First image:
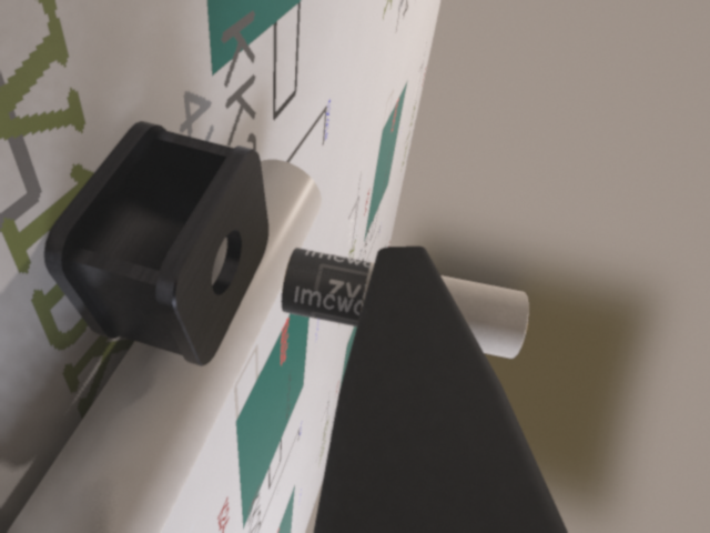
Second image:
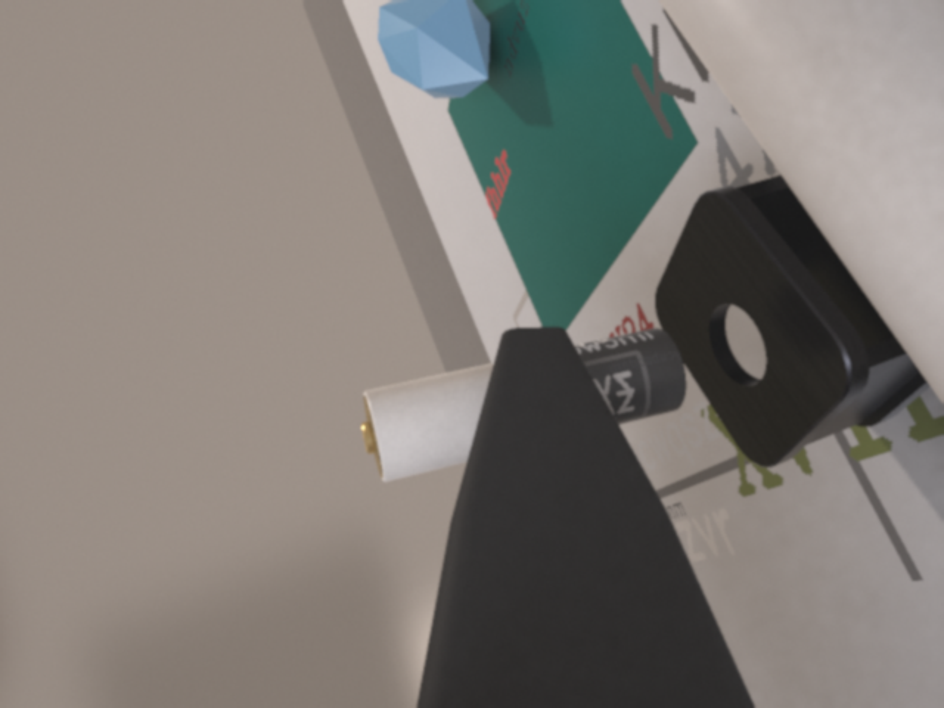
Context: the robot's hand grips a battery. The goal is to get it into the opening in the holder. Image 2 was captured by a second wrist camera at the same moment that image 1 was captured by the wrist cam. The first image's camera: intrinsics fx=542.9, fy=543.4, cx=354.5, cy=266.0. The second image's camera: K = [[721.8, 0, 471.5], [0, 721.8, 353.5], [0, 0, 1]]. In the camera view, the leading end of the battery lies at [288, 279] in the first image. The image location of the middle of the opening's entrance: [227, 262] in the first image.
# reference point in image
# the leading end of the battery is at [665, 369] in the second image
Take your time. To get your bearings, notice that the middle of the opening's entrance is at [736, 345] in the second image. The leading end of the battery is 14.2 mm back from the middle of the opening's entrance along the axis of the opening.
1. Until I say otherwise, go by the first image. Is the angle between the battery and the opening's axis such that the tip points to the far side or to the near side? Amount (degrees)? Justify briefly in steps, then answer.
If it were straight, the battery would be seen about 77° from end-on
It's seen about 81° from end-on
Its rear end leans 81 - 77 = 4° to the far side, so its tip points to the near side
=> near side, 4°
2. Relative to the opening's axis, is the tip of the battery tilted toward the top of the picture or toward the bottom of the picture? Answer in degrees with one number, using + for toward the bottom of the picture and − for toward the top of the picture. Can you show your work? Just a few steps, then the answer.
Tip at [288, 279]
50 mm back along its center line: [518, 325]
If it were straight, that would be at [518, 344]
The difference has a component of 18.9 px toward the top of the picture
At about 4.8 px/mm, that's 18.9 / 4.8 = 3.9 mm
Its rear end leans asin(3.9 / 50) = 4° that way, so its tip points toward the bottom of the picture
=> 4
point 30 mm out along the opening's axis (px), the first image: [358, 299]
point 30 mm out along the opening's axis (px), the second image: [582, 399]
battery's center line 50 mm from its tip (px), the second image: [372, 436]
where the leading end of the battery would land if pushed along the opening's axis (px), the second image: [735, 344]
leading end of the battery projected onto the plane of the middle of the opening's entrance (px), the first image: [227, 262]
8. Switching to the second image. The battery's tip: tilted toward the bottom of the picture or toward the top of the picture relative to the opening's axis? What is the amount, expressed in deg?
down, 6°
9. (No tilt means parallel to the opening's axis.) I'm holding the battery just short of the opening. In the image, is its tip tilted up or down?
Down
